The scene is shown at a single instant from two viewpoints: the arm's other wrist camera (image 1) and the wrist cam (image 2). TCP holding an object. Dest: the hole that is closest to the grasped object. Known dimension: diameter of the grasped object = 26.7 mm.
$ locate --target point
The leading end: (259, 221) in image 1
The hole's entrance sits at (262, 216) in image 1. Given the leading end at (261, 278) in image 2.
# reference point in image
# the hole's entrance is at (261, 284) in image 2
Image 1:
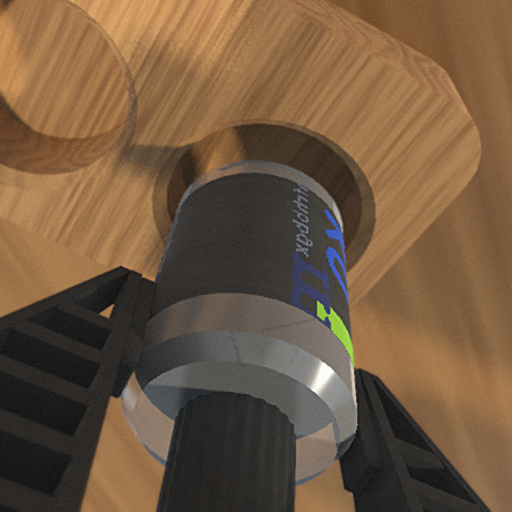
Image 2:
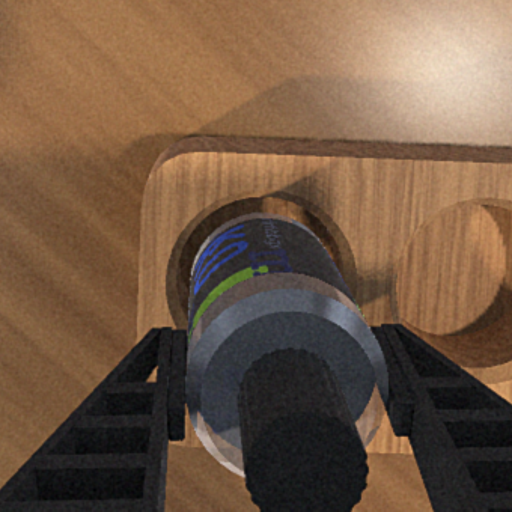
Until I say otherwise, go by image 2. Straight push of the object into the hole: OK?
Yes. It's lined up and straight, so push it straight in.
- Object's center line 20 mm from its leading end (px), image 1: (247, 321)
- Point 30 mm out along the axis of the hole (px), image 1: (244, 382)
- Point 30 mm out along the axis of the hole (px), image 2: (283, 383)
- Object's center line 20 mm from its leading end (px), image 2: (274, 335)
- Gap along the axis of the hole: 0.0002 m
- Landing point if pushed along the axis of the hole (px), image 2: (261, 278)
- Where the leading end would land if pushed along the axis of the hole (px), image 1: (259, 221)

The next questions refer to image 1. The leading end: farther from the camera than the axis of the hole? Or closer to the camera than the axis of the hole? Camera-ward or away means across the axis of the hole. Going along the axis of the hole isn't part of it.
Farther

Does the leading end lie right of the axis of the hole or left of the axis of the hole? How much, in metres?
0.0003 m left
